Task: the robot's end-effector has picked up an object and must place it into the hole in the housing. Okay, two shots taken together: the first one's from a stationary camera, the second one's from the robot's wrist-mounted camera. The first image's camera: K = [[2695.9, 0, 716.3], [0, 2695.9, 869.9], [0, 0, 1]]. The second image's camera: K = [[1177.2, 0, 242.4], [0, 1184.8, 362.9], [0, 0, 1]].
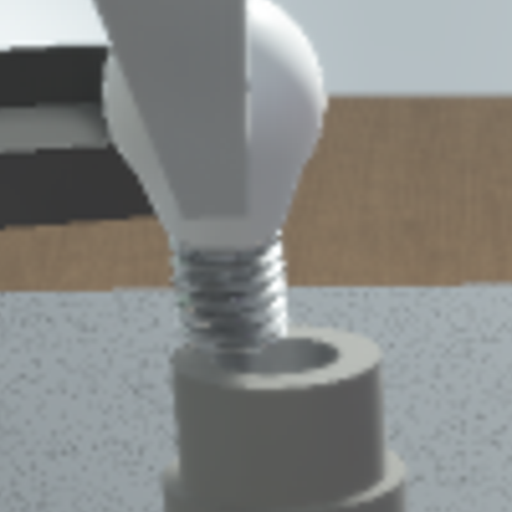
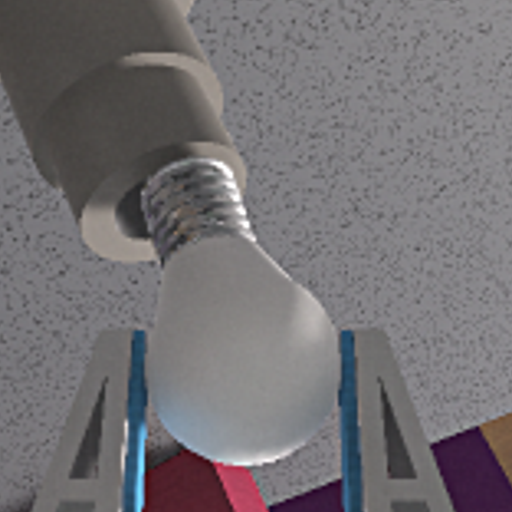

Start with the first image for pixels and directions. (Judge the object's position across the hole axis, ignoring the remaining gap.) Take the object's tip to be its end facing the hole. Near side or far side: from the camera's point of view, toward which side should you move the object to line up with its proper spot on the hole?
Near side

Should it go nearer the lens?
Yes

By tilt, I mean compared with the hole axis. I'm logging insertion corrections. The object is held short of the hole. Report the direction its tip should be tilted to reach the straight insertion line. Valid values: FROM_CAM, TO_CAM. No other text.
TO_CAM

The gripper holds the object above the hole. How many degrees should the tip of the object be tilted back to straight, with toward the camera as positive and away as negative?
+7°

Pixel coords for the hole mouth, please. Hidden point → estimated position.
[276, 355]

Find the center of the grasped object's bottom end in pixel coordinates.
[232, 334]

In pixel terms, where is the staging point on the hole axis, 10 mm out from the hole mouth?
[270, 262]

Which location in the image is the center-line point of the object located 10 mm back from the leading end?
[225, 245]

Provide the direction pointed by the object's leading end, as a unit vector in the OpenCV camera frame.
[-0.03, 0.82, 0.57]

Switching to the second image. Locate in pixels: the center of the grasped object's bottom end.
[186, 186]

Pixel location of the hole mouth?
[165, 204]

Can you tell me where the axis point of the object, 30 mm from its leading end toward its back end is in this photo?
[253, 399]

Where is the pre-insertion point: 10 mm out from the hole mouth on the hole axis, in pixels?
[194, 266]

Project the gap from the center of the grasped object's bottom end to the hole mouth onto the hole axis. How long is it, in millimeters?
1.7 mm

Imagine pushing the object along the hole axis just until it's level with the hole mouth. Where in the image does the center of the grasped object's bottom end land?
[181, 176]

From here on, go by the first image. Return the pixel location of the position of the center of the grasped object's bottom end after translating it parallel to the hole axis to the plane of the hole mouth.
[233, 349]
